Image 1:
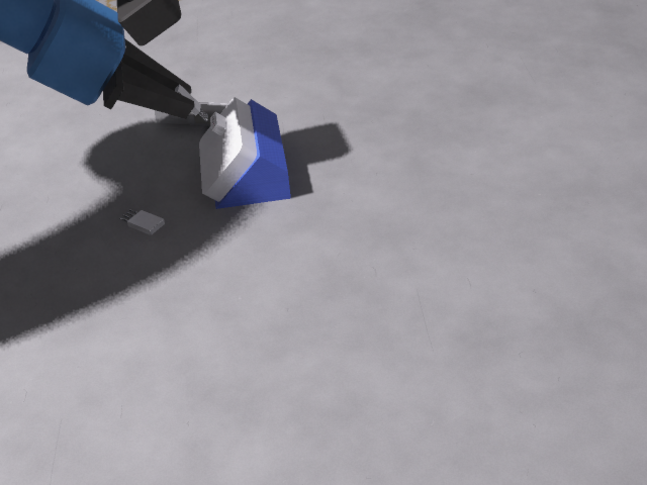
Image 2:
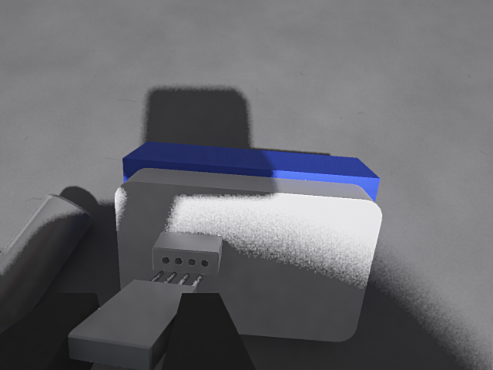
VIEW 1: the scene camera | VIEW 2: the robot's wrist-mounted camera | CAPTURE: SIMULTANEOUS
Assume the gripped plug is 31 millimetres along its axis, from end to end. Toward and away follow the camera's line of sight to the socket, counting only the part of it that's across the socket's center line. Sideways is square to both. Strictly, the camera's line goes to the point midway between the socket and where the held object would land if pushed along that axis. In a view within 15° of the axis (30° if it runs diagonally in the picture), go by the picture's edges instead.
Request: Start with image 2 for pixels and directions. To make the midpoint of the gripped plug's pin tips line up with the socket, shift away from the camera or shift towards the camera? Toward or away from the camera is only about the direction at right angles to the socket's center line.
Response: towards
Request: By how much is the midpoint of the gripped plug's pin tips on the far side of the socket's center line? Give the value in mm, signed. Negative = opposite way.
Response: 1
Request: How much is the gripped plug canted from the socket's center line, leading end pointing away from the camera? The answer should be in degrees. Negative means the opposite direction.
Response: 7
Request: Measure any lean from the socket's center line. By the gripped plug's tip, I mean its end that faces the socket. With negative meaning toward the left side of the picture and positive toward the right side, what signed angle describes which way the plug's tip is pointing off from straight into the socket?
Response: +12°
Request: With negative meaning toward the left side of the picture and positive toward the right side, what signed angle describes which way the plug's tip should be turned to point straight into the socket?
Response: -12°
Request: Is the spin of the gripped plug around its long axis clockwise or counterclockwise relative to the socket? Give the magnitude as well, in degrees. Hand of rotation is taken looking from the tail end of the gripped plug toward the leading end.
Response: 4° counterclockwise
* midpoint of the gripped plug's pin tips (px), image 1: [207, 119]
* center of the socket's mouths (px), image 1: [213, 120]
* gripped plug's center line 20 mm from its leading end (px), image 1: [187, 100]
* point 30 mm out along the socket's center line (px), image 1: [178, 101]
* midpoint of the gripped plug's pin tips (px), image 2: [181, 275]
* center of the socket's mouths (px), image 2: [185, 262]
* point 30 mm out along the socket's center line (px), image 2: [150, 354]
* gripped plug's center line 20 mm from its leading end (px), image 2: [142, 316]
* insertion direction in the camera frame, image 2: [0.03, -0.34, 0.94]
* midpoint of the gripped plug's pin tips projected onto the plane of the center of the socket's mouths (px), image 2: [184, 265]
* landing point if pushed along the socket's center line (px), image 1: [212, 121]
